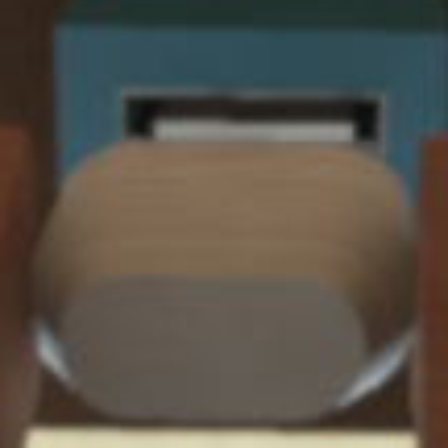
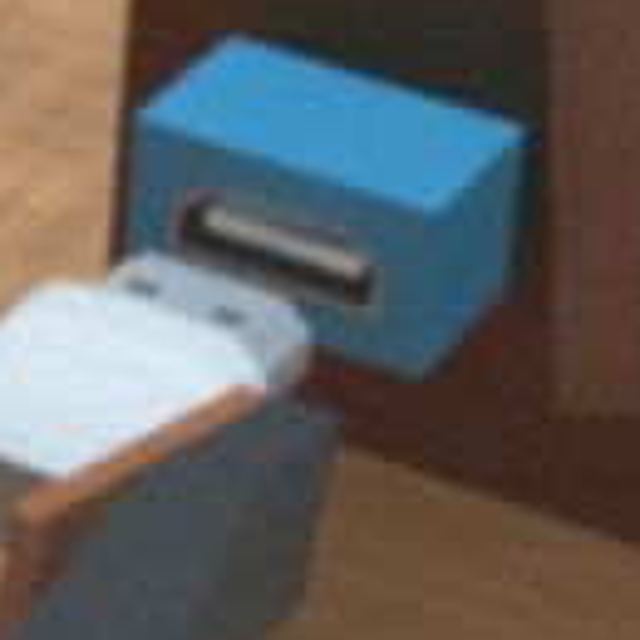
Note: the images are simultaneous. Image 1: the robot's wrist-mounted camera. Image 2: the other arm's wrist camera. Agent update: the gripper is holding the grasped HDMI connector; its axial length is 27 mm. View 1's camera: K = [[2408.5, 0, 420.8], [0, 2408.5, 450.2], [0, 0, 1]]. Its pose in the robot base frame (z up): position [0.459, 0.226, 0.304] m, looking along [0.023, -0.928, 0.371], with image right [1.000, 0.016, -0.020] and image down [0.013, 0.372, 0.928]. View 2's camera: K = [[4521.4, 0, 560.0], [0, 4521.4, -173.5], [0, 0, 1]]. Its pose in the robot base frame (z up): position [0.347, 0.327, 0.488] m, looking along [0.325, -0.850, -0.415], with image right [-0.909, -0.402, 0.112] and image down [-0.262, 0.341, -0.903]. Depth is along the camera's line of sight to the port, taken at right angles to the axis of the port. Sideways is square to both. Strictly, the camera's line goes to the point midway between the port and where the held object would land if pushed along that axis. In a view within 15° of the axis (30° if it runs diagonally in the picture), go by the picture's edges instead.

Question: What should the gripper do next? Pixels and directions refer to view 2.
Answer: It's lined up and straight, so guide it straight in.
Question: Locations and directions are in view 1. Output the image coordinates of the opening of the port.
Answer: (253, 138)
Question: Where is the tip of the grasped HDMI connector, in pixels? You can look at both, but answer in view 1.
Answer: (245, 179)
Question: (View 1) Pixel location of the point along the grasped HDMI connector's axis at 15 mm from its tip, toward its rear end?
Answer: (229, 264)
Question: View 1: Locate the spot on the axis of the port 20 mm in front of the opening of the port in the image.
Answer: (233, 241)
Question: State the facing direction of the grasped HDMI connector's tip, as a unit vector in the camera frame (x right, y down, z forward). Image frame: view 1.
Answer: [-0.02, -0.37, 0.93]
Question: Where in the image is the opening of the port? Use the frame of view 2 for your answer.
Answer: (276, 247)
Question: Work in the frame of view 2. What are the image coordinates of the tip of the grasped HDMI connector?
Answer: (214, 304)
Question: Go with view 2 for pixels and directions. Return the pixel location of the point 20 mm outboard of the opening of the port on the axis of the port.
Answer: (128, 383)
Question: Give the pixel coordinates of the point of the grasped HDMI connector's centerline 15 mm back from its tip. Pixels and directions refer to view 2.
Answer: (99, 409)
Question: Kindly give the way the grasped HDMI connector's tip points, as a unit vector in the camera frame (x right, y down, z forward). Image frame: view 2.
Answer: [0.40, -0.34, 0.85]
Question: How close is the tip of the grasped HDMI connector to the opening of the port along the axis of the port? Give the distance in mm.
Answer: 9 mm
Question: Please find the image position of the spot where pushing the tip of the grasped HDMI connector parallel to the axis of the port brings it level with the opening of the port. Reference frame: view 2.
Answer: (276, 247)
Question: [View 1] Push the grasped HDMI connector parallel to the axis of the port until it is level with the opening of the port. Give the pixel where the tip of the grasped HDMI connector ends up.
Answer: (253, 138)
